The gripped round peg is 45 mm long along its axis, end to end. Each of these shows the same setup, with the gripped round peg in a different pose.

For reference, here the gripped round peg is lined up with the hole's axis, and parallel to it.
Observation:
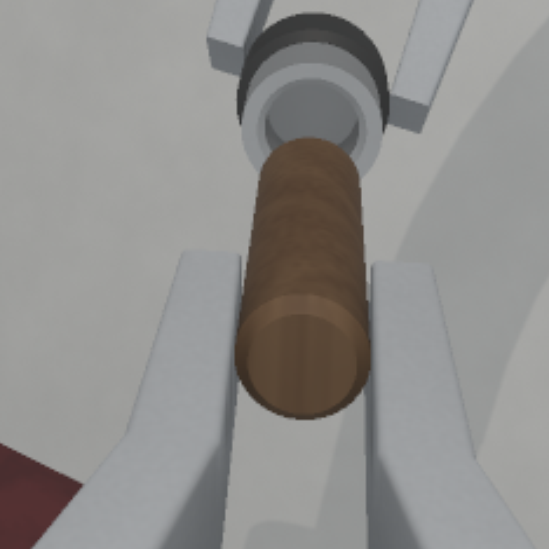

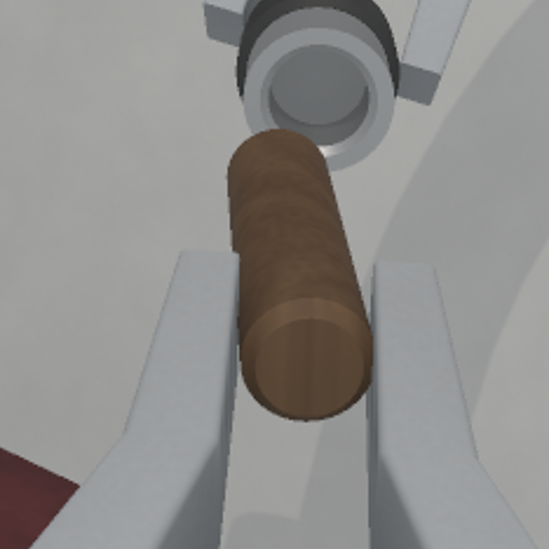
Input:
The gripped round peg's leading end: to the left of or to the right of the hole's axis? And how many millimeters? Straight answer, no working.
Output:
5.1 mm left

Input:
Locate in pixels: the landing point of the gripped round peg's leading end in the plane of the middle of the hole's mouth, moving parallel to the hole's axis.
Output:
(278, 148)

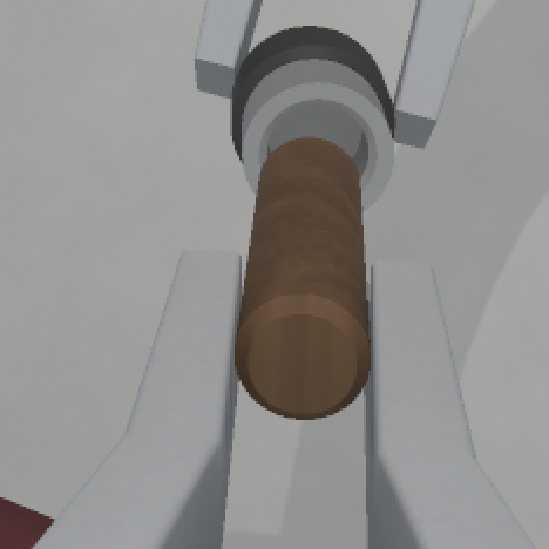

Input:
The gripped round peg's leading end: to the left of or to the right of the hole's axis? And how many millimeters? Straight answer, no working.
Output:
1.6 mm left

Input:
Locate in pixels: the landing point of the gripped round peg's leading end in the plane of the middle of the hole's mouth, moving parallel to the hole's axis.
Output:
(306, 164)

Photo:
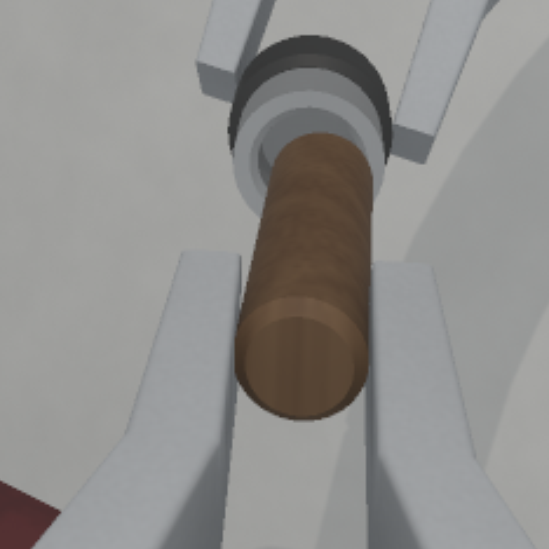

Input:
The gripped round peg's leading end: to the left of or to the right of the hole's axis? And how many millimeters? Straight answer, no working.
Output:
1.7 mm right

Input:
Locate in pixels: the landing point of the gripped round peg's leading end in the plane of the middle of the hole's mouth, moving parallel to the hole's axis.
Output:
(322, 160)

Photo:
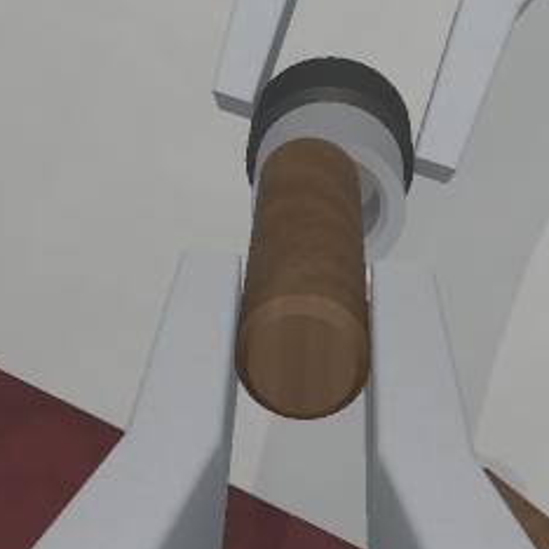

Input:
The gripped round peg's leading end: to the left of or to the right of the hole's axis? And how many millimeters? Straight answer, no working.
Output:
2.4 mm left

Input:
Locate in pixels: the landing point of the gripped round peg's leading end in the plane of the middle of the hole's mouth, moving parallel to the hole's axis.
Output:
(309, 176)

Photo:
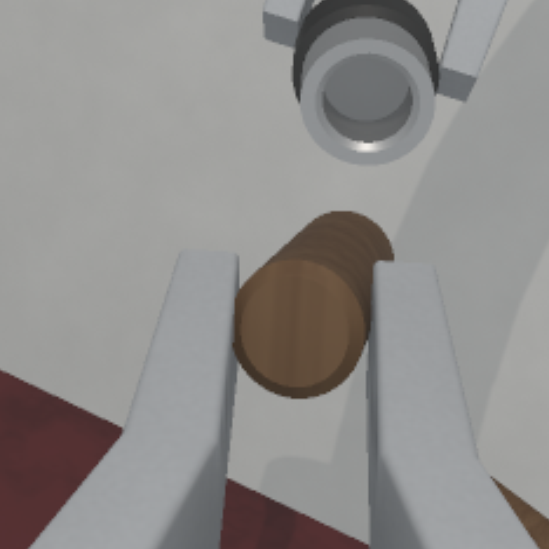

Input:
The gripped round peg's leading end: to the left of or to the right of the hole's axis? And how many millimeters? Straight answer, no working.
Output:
3.9 mm left

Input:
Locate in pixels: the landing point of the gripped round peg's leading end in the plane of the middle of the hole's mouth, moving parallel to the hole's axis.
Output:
(342, 161)

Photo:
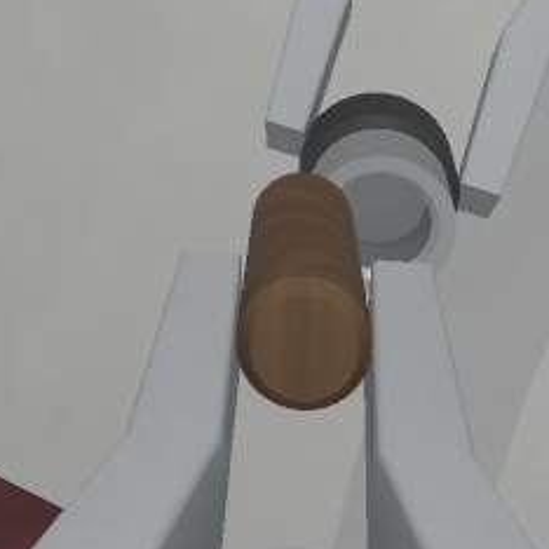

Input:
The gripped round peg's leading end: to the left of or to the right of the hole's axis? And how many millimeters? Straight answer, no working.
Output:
9.8 mm left

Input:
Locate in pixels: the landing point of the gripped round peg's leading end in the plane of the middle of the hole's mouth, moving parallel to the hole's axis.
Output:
(303, 192)
